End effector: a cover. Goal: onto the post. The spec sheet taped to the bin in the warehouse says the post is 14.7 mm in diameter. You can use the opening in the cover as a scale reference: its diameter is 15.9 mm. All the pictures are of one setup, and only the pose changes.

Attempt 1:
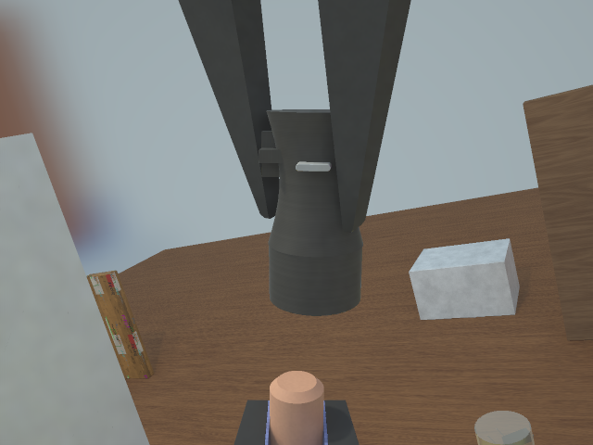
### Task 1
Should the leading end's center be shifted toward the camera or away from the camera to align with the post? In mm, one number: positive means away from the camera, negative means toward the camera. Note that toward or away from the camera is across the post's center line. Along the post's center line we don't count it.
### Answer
-3.9
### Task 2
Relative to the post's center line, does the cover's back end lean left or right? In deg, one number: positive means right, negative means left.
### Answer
0
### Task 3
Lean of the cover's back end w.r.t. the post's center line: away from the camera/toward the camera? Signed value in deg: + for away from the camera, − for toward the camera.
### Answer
0
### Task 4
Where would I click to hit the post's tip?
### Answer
(296, 381)
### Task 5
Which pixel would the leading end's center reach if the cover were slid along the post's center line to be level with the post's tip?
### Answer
(313, 373)

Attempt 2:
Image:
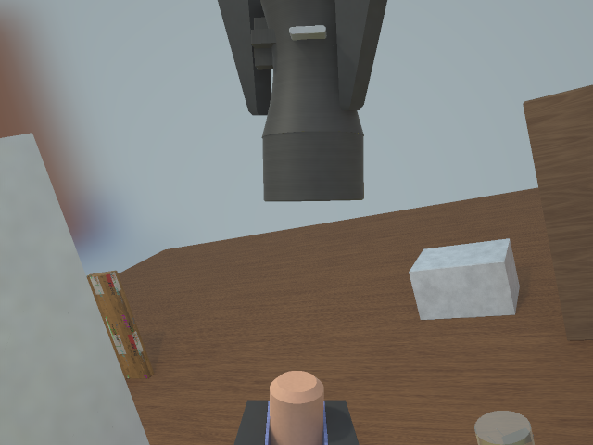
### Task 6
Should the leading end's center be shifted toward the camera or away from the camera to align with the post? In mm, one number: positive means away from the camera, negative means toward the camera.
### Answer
1.7
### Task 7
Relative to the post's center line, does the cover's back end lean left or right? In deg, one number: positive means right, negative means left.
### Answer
-1
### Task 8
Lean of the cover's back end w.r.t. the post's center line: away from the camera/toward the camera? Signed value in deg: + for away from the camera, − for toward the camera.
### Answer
11
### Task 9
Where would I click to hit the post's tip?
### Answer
(296, 381)
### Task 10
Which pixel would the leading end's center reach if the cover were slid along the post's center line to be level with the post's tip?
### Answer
(311, 384)
